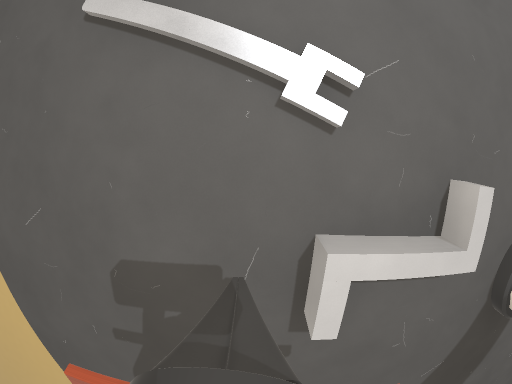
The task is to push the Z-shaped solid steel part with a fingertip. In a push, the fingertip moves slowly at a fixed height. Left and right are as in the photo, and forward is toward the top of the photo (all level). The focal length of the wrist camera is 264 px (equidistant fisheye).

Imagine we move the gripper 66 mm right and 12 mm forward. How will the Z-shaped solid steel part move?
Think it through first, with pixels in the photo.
The push goes from (238, 285) to (355, 264).
In the photo, it goes mostly right.
The center of mass is at (404, 255).
The push's line passes through the center of mass.
Pushing right, through the center of mass, slides it with almost no turn.
Answer: It slides along with almost no turn.

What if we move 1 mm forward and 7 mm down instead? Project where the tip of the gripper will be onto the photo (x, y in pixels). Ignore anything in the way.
(239, 279)
